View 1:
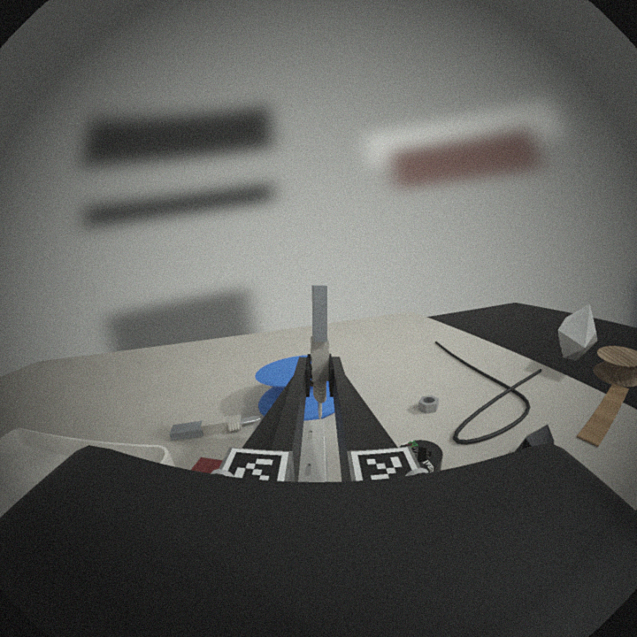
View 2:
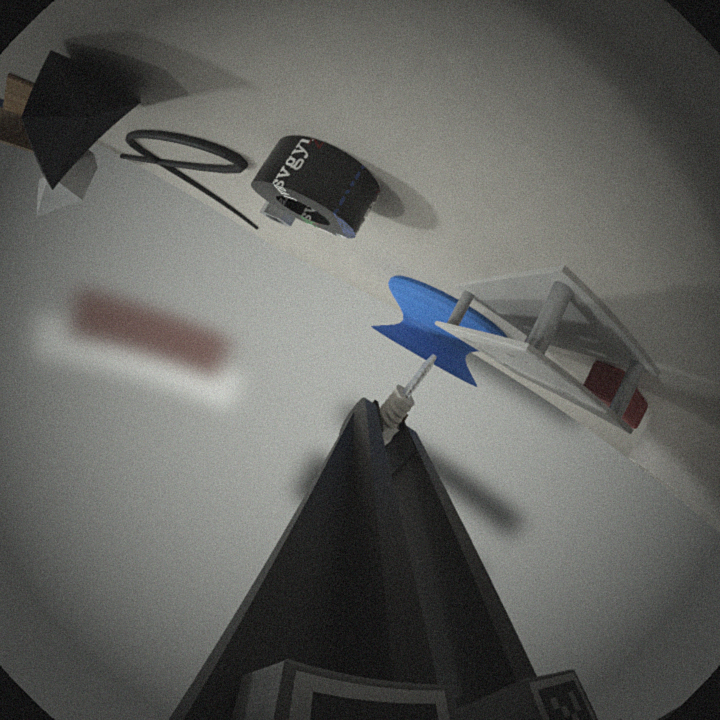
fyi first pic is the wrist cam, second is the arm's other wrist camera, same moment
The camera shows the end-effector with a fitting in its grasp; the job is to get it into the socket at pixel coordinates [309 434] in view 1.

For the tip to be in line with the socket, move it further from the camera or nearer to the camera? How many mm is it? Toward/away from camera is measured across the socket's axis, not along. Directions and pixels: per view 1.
1.6 mm nearer
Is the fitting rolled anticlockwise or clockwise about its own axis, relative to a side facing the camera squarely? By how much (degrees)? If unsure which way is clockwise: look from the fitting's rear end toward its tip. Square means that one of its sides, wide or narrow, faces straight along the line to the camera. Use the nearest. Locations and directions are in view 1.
Unclear from this view: probably between 6 deg clockwise and 25 deg anticlockwise. A closer look or another angle would help.
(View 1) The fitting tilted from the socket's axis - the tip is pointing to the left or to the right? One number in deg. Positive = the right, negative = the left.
-8
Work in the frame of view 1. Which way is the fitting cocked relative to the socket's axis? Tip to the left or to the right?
Left
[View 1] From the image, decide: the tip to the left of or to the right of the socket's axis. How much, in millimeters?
8.5 mm right
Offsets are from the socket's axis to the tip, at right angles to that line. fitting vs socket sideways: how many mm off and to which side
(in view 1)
8.5 mm, right
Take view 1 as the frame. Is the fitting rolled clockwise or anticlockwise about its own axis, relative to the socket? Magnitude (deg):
Unclear from this view: somewhere between 6 deg clockwise and 25 deg anticlockwise. I'd look again from closer, or from another side.
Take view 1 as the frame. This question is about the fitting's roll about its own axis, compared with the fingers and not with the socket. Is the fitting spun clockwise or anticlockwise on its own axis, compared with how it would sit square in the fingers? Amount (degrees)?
Can't tell exactly from this view: somewhere between 7 deg clockwise and 24 deg anticlockwise. I'd look again from closer, or from another side.
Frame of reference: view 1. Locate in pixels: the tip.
x=319, y=418
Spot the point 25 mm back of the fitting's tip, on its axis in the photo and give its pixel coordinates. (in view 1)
x=319, y=384
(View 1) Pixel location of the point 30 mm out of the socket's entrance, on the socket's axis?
x=302, y=396
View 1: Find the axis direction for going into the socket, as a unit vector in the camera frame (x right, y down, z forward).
[0.14, 0.98, 0.16]
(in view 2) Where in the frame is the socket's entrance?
x=469, y=340
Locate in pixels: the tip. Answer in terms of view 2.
x=434, y=355
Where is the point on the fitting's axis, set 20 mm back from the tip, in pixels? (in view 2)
x=402, y=398
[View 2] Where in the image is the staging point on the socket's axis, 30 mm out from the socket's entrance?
x=429, y=410
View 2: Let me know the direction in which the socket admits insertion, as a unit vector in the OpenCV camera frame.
[0.47, -0.87, -0.16]
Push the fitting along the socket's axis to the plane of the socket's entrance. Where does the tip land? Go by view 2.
x=449, y=329
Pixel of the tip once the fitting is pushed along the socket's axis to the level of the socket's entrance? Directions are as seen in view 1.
x=322, y=431
